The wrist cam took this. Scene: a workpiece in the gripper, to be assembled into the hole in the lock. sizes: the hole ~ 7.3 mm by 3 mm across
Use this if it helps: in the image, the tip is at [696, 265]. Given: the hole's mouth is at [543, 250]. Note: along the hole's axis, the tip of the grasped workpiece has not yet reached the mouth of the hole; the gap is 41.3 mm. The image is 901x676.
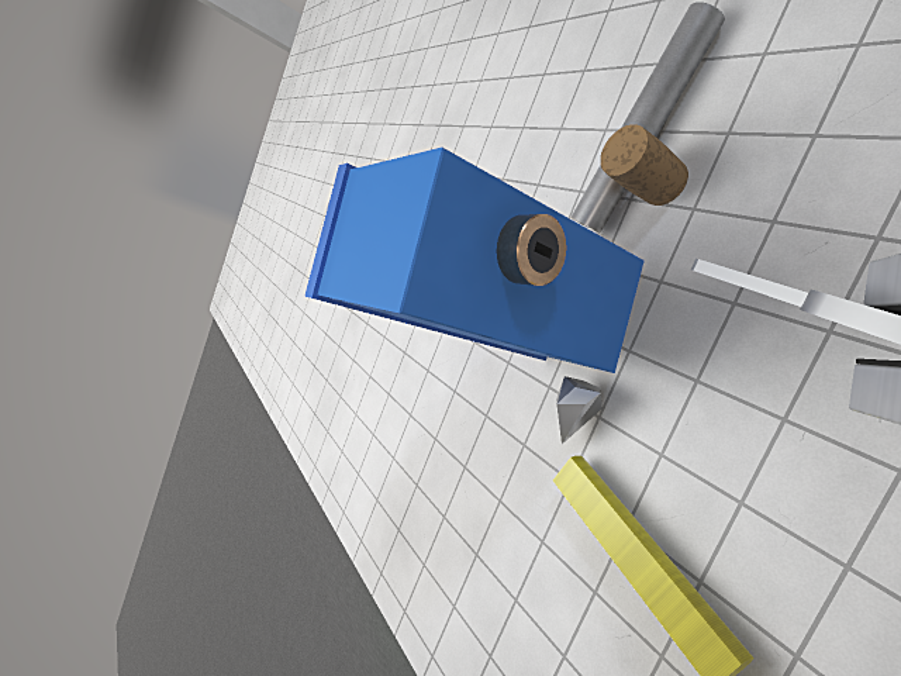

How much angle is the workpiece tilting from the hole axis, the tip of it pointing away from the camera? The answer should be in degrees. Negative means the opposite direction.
15
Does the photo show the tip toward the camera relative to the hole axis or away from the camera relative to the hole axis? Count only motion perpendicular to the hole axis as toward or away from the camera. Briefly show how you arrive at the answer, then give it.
Tip at [696, 265], hole at [543, 250]
Gap along the axis ≈ 41.3 mm
Pushed straight in, it lands at [560, 259]
Its miss has a component of 17.6 px away from the camera
Scale that way ≈ 2.33 px/mm
Offset = 17.6 / 2.33 = 7.6 mm
Answer: away
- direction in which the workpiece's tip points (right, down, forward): [-0.36, -0.37, 0.86]
